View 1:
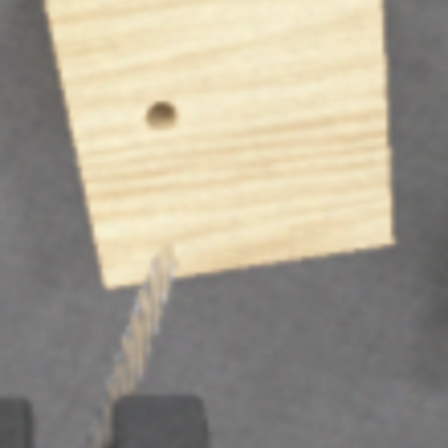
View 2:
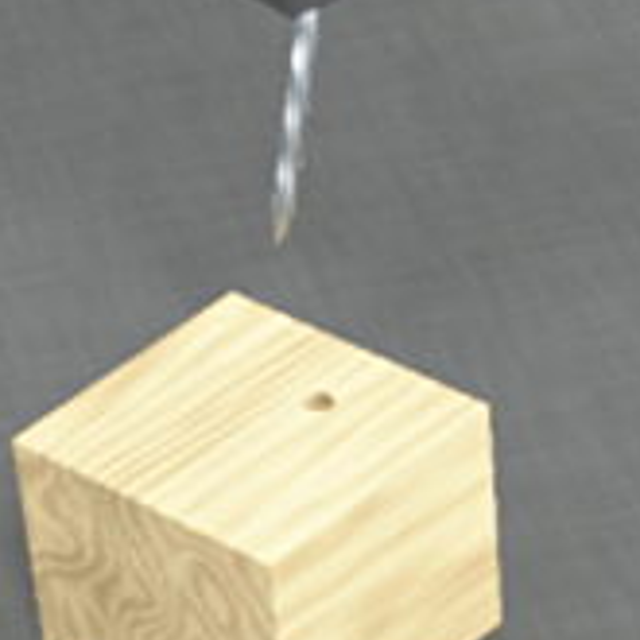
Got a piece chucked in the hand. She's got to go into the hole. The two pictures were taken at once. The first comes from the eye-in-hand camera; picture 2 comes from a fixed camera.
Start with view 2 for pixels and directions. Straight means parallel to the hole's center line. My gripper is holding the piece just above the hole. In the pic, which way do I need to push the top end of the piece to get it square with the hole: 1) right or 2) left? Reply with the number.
2
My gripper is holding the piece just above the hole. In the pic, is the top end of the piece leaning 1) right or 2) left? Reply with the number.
1
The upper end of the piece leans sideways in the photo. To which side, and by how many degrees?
Right, 13°
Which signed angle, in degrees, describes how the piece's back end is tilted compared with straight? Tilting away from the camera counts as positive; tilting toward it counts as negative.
+10°
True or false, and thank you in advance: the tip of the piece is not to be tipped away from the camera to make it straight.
False
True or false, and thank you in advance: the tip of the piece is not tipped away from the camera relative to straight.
True
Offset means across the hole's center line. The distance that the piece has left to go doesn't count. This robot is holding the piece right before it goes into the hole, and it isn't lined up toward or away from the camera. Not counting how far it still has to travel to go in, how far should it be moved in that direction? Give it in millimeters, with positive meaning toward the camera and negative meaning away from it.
+4.6 mm
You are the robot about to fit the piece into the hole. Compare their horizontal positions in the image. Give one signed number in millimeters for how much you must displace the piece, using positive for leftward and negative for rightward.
-2.7 mm
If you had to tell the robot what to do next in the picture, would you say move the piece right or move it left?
I'd say move it right.
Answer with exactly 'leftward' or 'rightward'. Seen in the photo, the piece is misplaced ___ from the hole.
leftward
